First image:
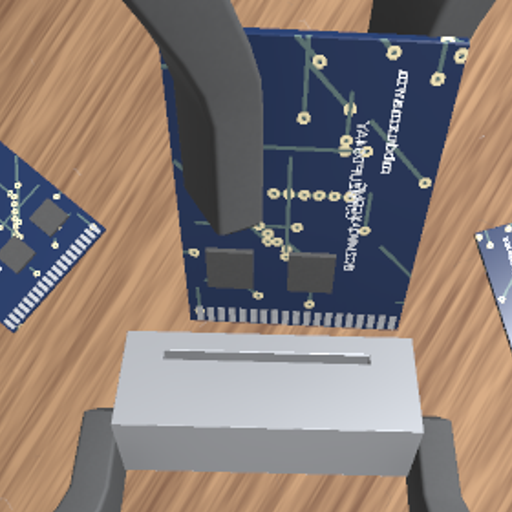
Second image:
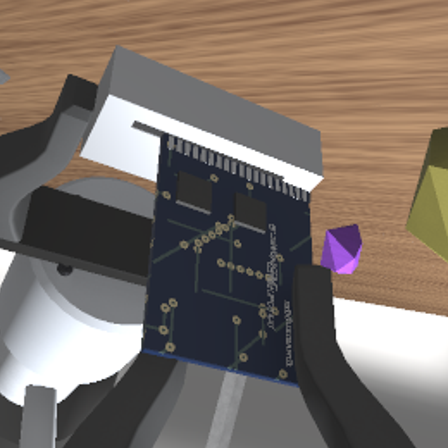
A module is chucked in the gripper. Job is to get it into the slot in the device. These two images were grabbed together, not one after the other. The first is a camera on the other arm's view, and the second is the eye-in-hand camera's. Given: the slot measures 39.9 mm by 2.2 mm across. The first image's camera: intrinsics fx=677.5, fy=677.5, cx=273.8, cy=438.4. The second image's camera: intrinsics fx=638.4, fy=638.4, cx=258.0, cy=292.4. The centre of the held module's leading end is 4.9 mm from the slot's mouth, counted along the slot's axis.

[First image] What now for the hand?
Shift the module 4.9 mm left and 4.6 mm towards the camera. Then push it straight in.
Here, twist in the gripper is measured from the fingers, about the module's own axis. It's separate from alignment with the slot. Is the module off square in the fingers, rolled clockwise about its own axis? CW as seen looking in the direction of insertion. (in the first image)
yes
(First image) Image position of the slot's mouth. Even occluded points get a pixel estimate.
(266, 356)
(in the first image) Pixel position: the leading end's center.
(293, 322)
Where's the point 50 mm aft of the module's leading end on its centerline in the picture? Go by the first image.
(311, 55)
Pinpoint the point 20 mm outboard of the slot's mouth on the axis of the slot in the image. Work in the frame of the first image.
(268, 279)
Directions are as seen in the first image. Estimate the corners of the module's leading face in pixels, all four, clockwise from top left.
(192, 314), (396, 324), (396, 331), (191, 320)
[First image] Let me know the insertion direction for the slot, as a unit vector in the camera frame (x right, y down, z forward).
[-0.02, 0.55, 0.84]
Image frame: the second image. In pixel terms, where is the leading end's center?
(238, 164)
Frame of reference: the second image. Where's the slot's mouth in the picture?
(211, 153)
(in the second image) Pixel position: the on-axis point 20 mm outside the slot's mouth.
(209, 220)
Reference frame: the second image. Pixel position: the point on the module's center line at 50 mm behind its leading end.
(236, 358)
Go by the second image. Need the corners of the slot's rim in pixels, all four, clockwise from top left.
(134, 120), (284, 177), (279, 182), (131, 127)
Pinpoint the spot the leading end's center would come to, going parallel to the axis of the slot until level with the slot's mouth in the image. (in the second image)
(238, 149)
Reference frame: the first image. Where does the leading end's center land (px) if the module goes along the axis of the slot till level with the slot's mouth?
(292, 340)
